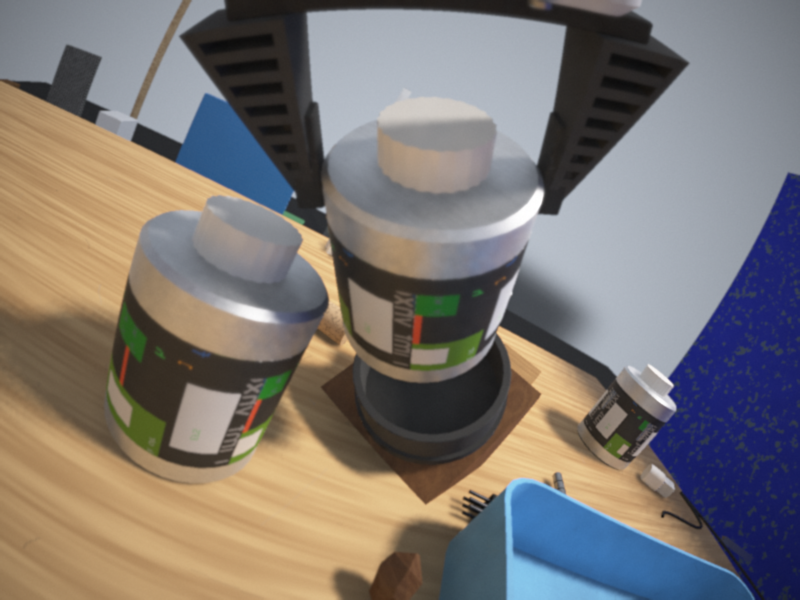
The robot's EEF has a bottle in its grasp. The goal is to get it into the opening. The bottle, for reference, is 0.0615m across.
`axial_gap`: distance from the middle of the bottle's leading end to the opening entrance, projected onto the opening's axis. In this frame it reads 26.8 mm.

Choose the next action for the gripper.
Swing the bottle's tail end 3.8° to the left, pivoting on its leading end. Shift the bottle 5.4 mm to the right and 8.3 mm nearer to the camera. Then guide it straight in.
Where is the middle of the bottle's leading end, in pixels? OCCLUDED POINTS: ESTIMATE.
(420, 315)
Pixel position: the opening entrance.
(432, 366)
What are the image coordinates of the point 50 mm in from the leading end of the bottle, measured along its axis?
(429, 219)
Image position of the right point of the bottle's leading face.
(490, 318)
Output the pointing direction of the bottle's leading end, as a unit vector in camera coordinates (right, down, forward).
[0.00, 0.62, 0.79]
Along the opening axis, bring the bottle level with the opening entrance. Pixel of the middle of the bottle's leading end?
(420, 349)
